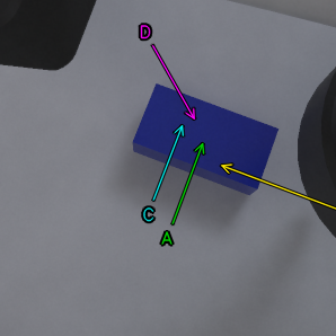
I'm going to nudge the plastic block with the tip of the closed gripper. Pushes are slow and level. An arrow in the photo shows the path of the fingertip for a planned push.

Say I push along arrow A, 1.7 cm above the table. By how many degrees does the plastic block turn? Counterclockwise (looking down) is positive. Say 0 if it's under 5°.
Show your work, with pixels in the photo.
The push goes from (172, 223) to (202, 143).
In the photo, it goes mostly up.
The center of mass is at (203, 140).
The push's line passes through the center of mass.
Pushing up, through the center of mass, slides it with almost no turn.
Answer: 0
